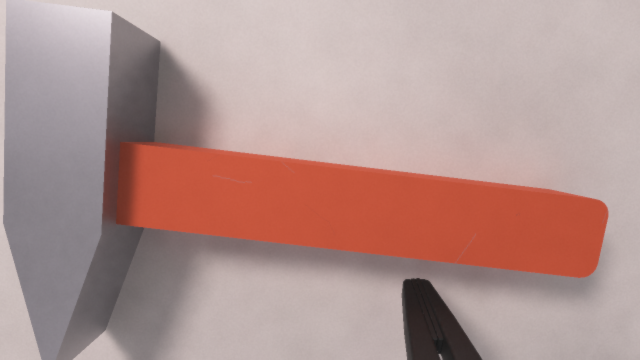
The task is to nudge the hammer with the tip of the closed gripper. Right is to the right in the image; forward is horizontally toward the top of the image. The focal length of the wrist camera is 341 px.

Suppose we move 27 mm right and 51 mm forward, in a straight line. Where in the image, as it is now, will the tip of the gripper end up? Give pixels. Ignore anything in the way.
(503, 133)

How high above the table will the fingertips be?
10 mm

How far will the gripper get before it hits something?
About 10 mm
